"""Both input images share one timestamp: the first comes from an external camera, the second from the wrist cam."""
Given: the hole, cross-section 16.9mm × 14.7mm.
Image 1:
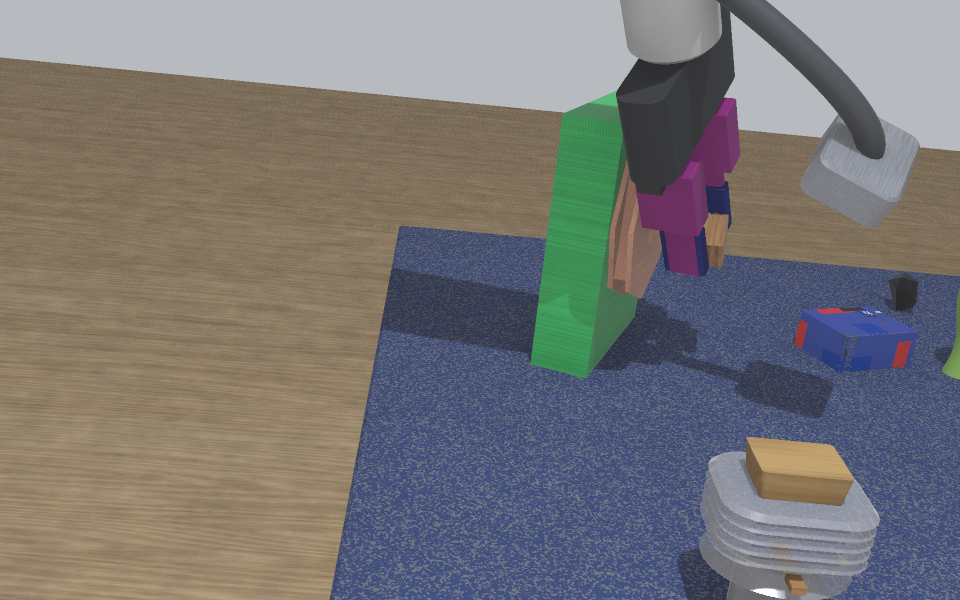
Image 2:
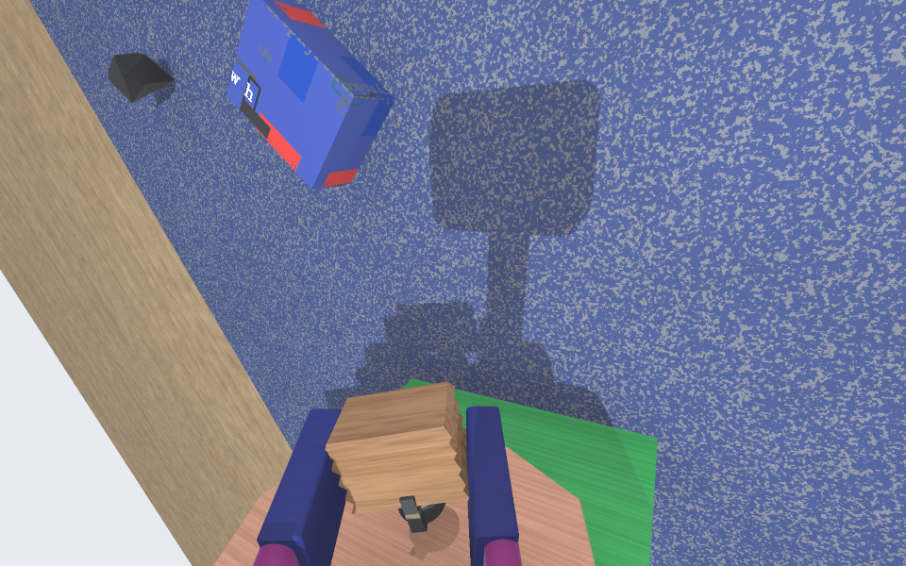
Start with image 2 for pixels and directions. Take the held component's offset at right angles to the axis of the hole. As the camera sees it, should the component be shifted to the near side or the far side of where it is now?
the far side
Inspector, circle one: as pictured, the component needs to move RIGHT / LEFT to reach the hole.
Right
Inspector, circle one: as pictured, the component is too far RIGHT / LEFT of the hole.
Left
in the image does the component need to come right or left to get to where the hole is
right
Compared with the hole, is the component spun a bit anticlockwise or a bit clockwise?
anticlockwise
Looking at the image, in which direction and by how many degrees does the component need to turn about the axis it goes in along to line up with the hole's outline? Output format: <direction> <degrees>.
clockwise 26
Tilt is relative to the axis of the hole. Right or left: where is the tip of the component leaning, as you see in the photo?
right
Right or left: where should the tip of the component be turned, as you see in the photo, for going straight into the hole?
left
